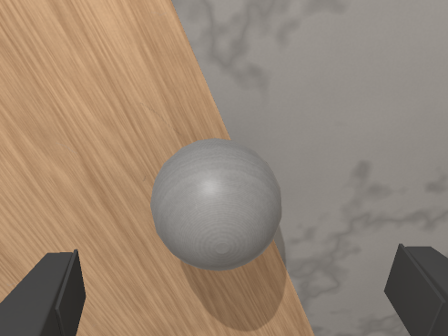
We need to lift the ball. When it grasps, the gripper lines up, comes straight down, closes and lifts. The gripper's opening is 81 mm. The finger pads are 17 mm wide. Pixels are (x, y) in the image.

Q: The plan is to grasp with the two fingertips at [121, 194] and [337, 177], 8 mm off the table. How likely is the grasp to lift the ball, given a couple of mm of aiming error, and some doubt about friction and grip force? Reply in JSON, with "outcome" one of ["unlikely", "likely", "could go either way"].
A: {"outcome": "likely"}
